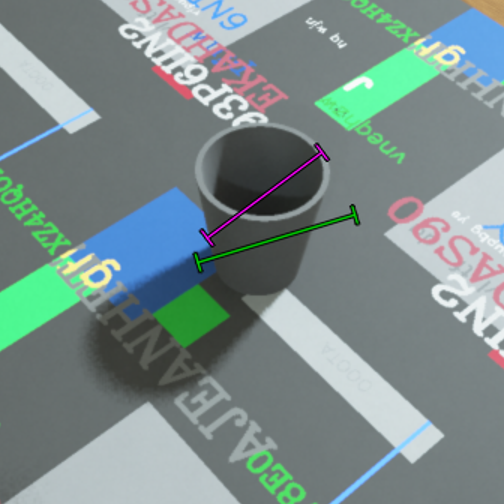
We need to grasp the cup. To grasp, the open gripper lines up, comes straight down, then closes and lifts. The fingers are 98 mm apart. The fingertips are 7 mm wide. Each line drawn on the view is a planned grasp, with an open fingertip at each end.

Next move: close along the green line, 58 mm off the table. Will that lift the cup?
No
